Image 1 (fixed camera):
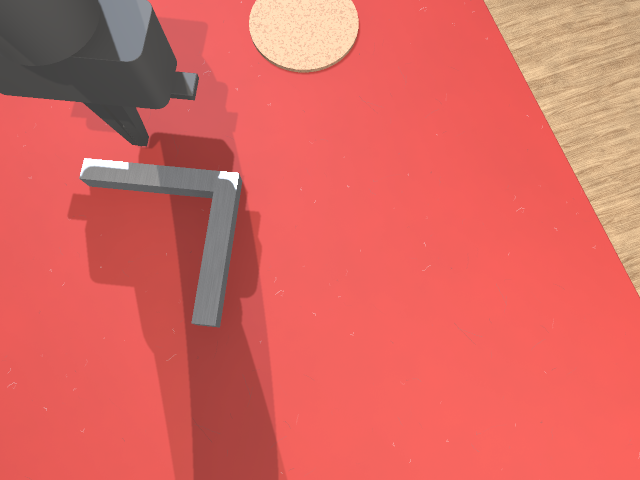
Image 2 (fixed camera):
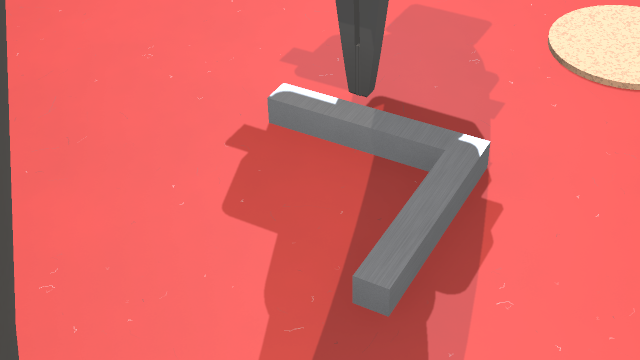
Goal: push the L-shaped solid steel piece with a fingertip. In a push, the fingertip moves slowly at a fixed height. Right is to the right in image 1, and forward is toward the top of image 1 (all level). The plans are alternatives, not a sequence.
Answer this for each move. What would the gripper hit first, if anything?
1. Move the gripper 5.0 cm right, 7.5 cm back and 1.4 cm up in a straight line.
The L-shaped solid steel piece
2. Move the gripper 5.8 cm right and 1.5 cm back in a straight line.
Nothing
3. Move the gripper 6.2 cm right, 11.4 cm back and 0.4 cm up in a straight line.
The L-shaped solid steel piece
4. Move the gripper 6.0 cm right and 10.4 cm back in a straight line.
The L-shaped solid steel piece
